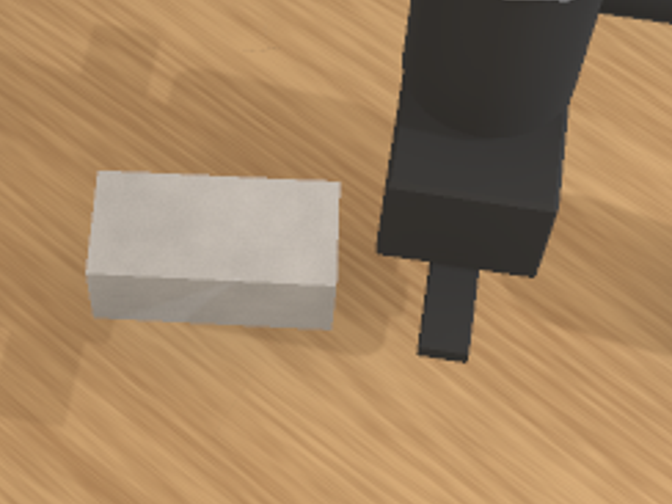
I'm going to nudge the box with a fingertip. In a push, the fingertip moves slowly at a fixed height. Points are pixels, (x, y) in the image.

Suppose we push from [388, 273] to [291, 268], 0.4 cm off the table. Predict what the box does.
It slides along with almost no turn.

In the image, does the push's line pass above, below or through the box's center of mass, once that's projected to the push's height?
Through it

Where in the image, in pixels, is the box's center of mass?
[215, 250]

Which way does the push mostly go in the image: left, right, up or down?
left
